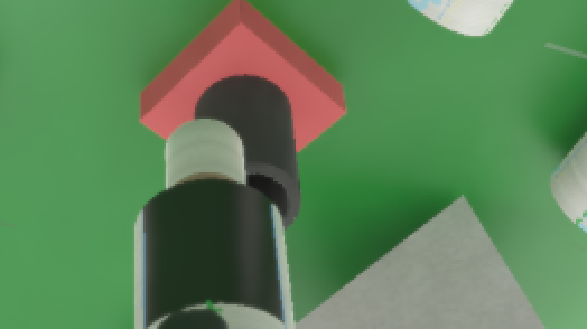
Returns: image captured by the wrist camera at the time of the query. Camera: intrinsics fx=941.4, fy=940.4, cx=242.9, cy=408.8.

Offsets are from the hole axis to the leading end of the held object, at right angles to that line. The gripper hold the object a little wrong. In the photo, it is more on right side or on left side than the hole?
Left side
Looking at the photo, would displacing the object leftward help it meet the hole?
No
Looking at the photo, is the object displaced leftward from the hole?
Yes
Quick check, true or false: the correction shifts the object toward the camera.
False
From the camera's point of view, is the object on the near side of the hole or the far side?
The near side.
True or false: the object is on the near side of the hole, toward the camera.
True
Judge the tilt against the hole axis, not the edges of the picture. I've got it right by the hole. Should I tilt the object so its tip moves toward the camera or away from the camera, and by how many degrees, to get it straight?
Tip away from the camera, 2°
